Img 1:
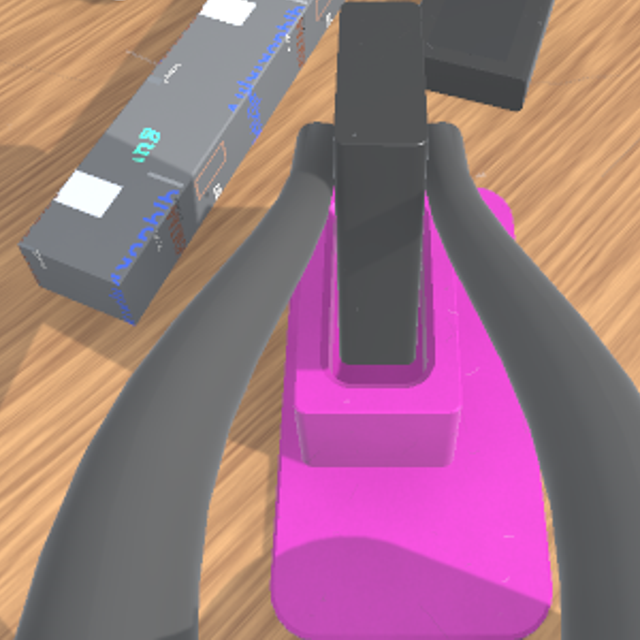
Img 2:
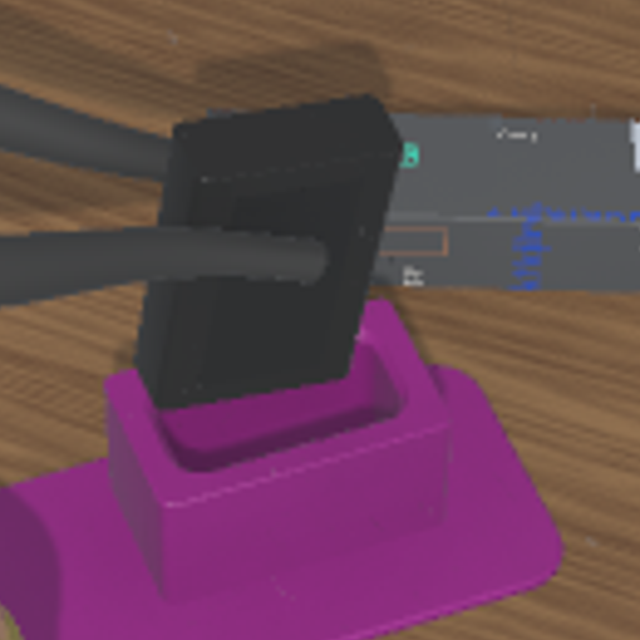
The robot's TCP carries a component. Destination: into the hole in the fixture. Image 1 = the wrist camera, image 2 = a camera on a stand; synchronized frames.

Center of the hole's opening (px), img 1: (377, 284)
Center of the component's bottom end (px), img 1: (377, 285)
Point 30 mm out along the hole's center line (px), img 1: (377, 203)
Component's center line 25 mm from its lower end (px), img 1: (378, 197)
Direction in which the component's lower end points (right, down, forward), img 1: [-0.01, 0.76, 0.65]
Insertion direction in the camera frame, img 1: [0.00, 0.65, 0.76]
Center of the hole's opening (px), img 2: (277, 399)
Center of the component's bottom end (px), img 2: (241, 367)
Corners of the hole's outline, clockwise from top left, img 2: (146, 392), (368, 328), (409, 407), (184, 472)
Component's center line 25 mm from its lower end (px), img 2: (262, 267)
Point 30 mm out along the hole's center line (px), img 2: (278, 286)
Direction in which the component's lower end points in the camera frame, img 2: [-0.16, 0.59, 0.79]
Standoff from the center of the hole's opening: 11.6 mm
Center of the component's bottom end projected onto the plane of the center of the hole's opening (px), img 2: (241, 410)
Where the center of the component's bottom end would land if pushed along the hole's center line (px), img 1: (377, 313)
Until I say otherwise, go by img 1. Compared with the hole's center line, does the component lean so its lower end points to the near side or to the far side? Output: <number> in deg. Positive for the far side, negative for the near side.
-9
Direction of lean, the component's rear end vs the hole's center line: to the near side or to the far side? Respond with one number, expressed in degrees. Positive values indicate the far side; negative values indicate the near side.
9
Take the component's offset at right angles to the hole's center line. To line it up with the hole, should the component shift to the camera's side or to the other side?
the other side
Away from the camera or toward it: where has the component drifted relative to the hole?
Toward it
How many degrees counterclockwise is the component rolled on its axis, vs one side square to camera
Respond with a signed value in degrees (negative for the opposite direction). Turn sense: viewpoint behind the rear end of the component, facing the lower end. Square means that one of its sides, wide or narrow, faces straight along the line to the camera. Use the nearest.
1
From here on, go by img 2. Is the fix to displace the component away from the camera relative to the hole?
Yes
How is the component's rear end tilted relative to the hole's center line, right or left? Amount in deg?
Right, 9°
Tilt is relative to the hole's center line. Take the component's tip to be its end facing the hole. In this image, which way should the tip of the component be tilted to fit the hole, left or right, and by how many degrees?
Right, 9 degrees
